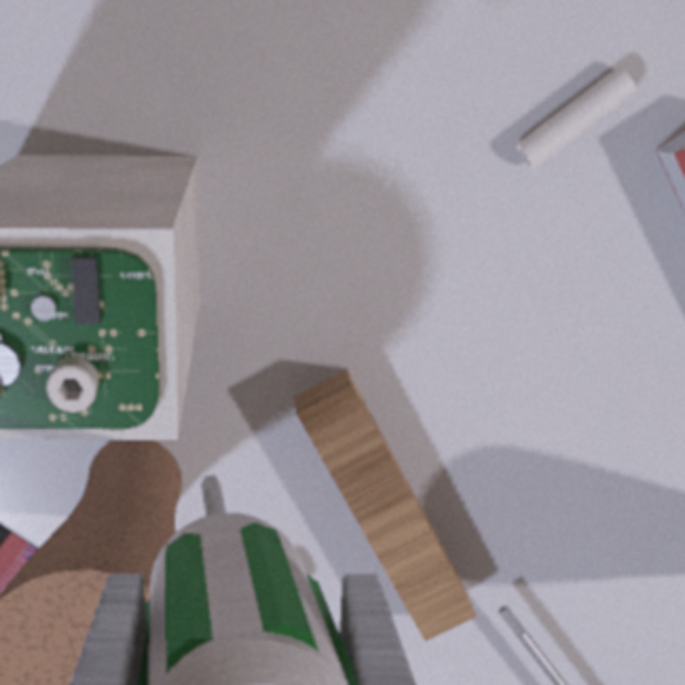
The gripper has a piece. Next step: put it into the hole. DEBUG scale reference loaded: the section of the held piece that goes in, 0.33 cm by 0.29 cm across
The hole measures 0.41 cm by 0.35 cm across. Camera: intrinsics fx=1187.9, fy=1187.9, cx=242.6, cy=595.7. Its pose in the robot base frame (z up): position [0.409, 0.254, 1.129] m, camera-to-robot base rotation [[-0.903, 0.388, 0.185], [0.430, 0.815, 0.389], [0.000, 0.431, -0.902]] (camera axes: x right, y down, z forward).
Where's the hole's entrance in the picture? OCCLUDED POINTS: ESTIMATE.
(70, 389)

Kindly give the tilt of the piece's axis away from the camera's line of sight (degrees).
14°

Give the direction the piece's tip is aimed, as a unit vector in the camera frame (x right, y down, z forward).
[-0.07, -0.33, 0.94]

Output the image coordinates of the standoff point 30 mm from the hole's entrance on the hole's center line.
(44, 461)

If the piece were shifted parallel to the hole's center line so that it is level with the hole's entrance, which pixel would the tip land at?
(211, 474)

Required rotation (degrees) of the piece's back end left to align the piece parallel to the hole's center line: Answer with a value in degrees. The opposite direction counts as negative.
1

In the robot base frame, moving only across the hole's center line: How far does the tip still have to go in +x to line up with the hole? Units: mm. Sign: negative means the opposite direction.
14.3

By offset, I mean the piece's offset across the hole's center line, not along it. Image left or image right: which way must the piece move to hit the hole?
Image left

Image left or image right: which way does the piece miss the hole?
Image right

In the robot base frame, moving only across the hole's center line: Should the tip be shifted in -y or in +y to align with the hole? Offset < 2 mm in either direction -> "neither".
-y

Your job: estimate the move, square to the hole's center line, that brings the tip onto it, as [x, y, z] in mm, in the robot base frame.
[14.3, -23.6, 1.1]

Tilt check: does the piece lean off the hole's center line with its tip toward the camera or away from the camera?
away

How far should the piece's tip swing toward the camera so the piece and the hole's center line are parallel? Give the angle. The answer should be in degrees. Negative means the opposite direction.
11

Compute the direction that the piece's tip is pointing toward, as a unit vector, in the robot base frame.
[0.11, 0.07, -0.99]

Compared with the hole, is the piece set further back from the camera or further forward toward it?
Further back

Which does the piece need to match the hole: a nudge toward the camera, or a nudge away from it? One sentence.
It needs a nudge toward the camera.

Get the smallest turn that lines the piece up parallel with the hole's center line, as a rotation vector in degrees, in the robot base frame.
[-8, 8, 0]

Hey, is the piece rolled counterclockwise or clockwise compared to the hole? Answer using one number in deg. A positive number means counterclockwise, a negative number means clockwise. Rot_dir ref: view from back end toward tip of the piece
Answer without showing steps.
0
